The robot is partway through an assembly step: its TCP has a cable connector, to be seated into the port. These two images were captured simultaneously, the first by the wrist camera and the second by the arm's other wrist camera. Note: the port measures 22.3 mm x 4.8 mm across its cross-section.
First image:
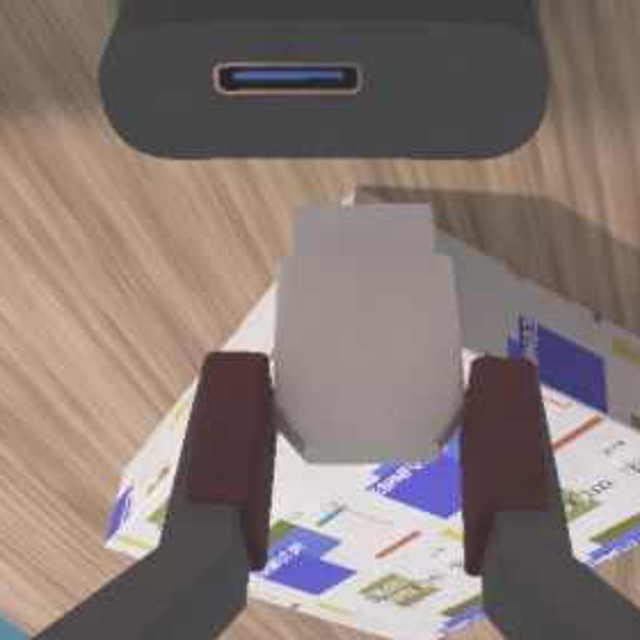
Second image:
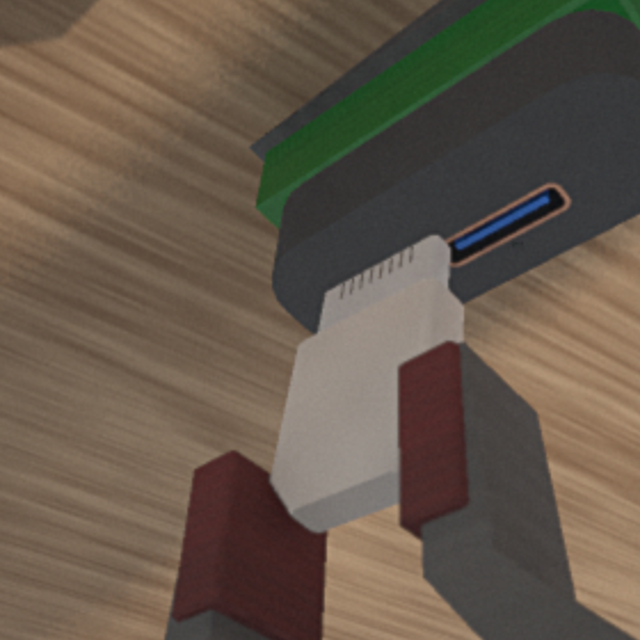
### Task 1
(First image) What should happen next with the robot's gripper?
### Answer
Tilt the cable connector's back end 3 deg toward the camera, pivoting on its tip. Move the cable connector 12.9 mm left and 13.6 mm toward the camera. Then guide it straight in.
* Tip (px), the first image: (362, 212)
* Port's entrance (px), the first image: (287, 78)
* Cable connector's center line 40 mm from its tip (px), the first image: (370, 434)
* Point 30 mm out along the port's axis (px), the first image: (274, 205)
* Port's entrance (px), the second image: (501, 226)
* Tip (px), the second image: (386, 272)
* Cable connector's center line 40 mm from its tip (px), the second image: (356, 484)
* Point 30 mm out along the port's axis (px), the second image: (509, 361)
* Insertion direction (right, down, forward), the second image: [0.05, -0.77, 0.64]
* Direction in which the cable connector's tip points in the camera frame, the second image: [0.11, -0.75, 0.65]
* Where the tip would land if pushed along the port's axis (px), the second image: (390, 205)
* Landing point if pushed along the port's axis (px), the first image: (362, 146)
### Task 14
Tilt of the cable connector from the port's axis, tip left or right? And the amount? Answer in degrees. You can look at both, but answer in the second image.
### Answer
Right, 3 deg
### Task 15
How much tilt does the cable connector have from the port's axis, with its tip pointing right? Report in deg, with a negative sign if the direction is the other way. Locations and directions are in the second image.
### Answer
3
